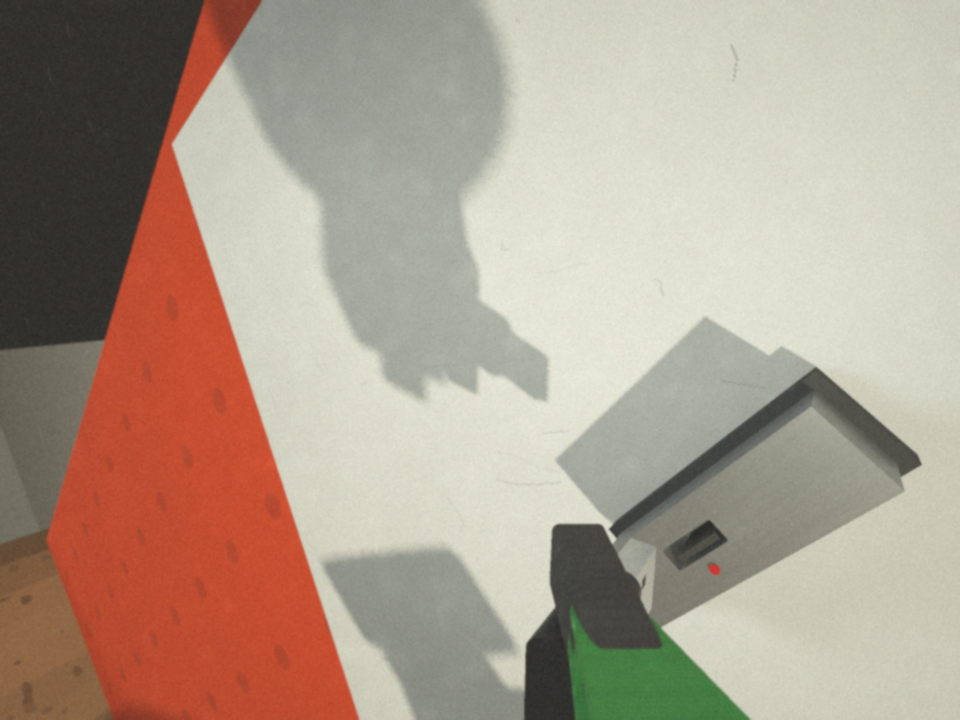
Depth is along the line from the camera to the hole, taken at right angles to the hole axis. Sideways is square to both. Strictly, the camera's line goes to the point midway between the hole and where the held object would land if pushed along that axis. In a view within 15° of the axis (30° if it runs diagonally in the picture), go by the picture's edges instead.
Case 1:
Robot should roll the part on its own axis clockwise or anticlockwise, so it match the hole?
clockwise
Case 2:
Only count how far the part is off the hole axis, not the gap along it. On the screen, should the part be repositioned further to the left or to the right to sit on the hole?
It should be repositioned further to the right.
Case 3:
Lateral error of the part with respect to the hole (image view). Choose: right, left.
Left
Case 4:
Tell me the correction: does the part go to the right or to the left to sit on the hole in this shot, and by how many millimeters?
To the right, 5 millimeters
